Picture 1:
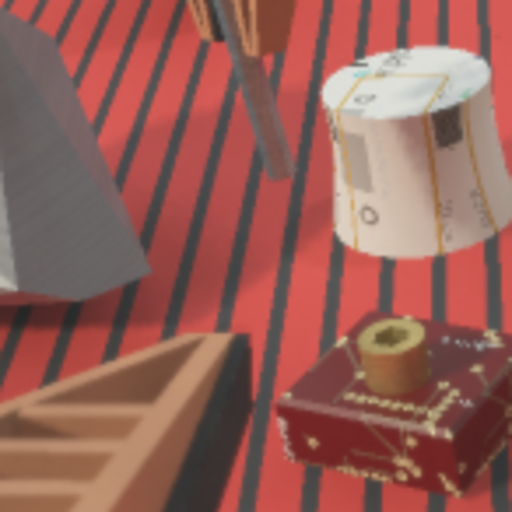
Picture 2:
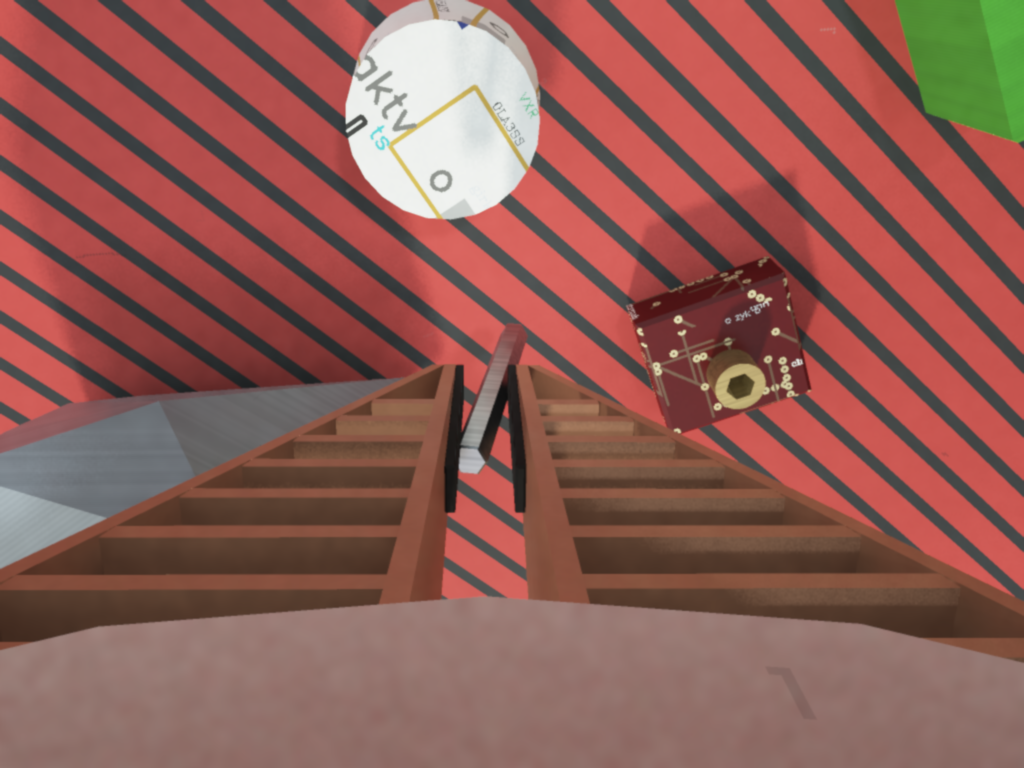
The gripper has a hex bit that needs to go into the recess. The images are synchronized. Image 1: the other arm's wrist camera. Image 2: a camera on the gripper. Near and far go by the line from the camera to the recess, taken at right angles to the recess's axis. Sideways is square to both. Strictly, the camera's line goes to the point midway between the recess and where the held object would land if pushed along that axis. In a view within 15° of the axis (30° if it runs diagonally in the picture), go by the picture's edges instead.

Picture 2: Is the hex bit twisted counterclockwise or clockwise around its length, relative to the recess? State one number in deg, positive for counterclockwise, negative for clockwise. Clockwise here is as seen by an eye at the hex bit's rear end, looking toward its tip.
-21
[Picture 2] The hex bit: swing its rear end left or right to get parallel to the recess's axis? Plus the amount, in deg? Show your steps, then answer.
Tip at (514, 334)
30 mm back along its center line: (484, 417)
If it were straight, that would be at (525, 420)
The difference has a component of 36.2 px left
At about 7.3 px/mm, that's 36.2 / 7.3 = 5.0 mm
Its rear end leans asin(5.0 / 30) = 10° that way, so its tip points right
Final answer: Right, 10°
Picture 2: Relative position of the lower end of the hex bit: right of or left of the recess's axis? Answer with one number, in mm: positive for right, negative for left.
-32.4
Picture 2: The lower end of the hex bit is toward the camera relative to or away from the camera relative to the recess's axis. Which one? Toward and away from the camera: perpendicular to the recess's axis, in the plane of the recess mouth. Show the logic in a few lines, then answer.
Picture 2: tip at (514, 334), recess at (740, 386)
Picture 1: tip at (282, 177), recess at (391, 336)
Let g be the gap along the axis, d the offset away from picture 2's camera, and s the offset to the right in picture 2
s ≈ -32.4 mm
In picture 2 it looks -26.7 mm out along the axis: 0.52 g + 0.84 d + 0.16 s = -26.7
In picture 1 it looks 27.2 mm out along the axis: 0.86 g - 0.43 d - 0.27 s = 27.2
Solving: g = 6.6 mm, d = -29.7 mm
Final answer: Toward
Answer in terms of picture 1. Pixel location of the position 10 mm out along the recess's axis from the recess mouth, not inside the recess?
(380, 273)
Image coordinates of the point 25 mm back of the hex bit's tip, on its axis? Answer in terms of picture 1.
(235, 20)
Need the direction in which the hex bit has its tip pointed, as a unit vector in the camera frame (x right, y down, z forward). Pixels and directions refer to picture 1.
[0.23, 0.89, 0.40]
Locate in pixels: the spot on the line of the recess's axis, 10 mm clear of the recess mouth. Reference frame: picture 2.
(757, 412)
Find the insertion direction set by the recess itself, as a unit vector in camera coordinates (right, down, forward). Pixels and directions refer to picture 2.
[-0.05, -0.44, 0.90]
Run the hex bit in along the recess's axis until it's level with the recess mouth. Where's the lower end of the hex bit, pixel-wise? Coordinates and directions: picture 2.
(512, 319)
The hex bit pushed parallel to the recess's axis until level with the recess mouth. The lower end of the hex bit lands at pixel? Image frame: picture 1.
(290, 214)
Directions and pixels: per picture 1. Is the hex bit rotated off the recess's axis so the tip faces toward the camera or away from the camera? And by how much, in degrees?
Toward, 9°
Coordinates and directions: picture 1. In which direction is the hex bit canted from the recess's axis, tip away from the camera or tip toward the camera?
Toward
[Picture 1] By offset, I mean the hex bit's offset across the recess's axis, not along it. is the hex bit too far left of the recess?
yes
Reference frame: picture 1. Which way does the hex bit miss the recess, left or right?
left
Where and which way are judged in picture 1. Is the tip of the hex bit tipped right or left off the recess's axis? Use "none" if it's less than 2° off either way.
Right
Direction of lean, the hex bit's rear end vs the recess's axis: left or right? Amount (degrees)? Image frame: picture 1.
Left, 5°
